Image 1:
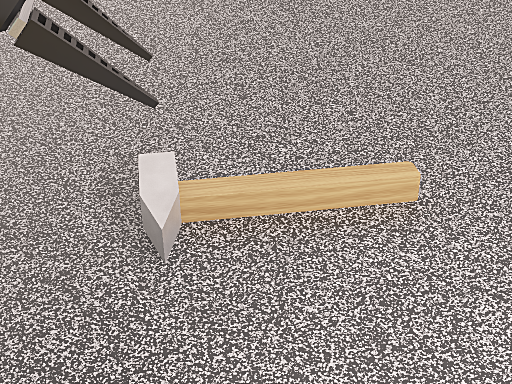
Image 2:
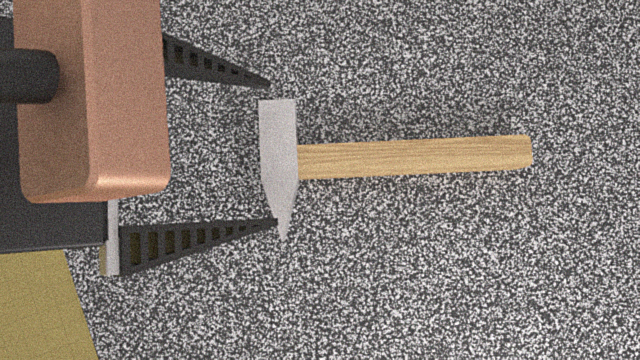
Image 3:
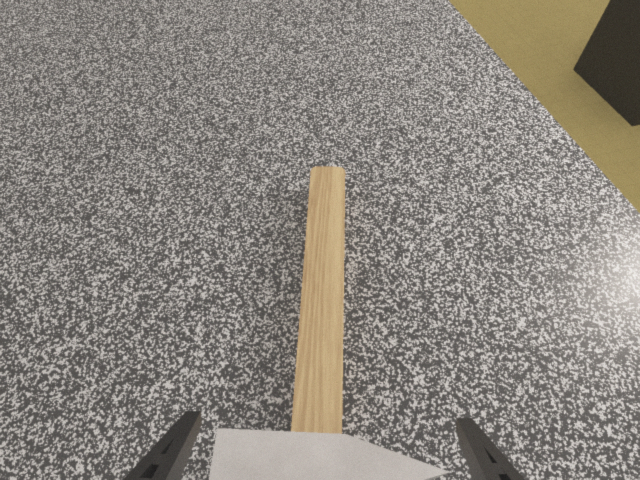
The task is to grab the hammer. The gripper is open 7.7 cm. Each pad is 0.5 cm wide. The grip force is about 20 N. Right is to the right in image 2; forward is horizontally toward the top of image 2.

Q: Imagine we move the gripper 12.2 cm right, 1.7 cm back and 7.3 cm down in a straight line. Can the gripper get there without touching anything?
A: Yes
